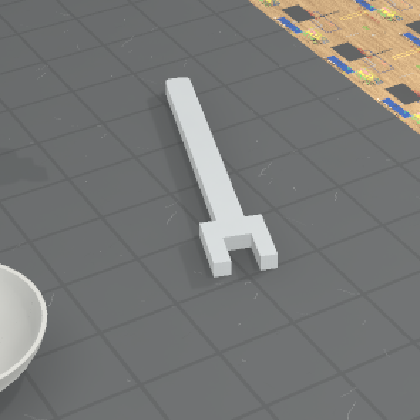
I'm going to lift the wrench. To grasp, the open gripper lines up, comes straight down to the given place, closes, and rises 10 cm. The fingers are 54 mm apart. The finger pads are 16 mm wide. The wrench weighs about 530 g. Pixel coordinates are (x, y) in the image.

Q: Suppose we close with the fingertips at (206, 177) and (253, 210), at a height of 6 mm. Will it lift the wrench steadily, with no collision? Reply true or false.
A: false
